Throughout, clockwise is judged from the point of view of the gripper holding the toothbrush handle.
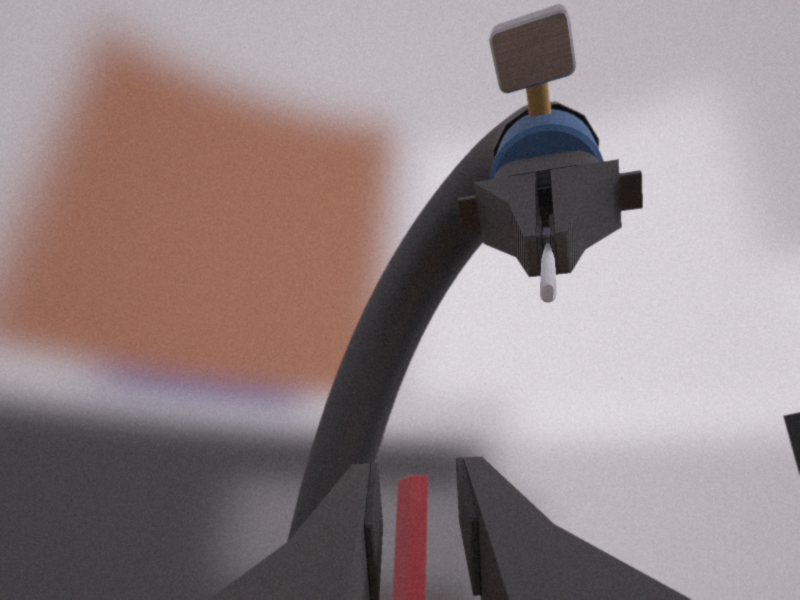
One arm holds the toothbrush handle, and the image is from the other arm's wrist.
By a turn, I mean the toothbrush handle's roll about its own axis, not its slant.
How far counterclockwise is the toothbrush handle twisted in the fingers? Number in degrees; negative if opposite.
+6
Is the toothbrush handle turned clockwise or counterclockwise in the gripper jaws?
counterclockwise
